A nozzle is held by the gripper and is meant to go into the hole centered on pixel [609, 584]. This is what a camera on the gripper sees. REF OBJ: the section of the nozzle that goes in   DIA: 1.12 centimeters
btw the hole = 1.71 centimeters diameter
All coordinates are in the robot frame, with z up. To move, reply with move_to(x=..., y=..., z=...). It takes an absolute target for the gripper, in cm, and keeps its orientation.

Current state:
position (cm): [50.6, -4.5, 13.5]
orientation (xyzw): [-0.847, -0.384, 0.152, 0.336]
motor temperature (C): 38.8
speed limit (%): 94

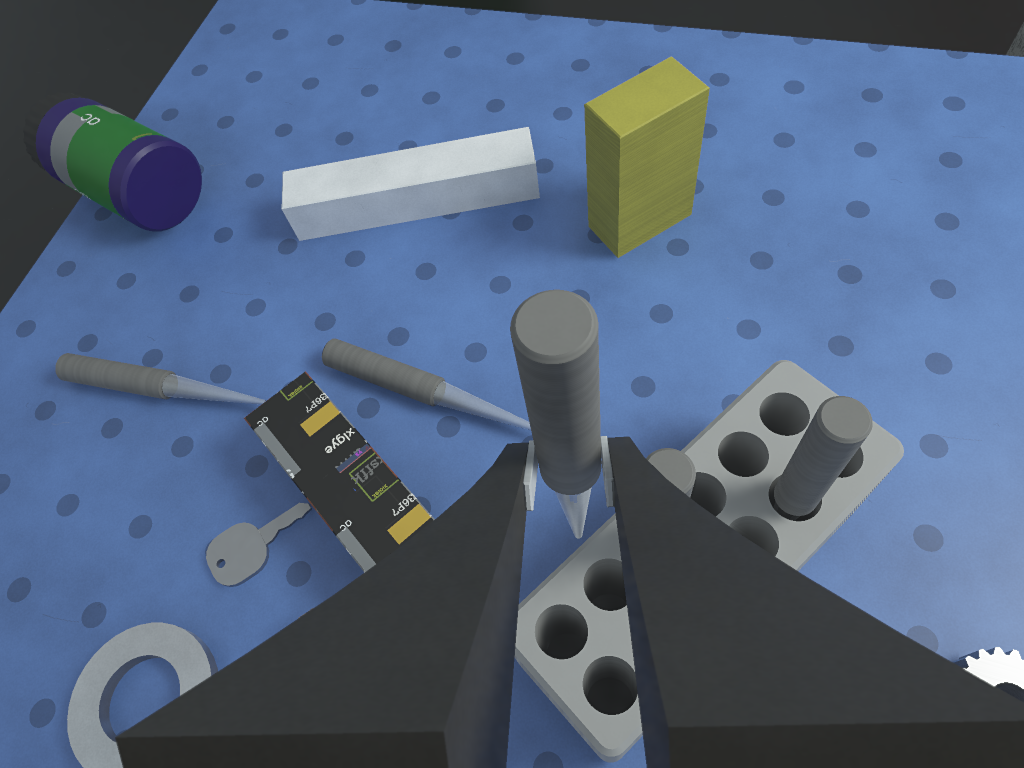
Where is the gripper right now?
[50.6, -4.5, 13.5]
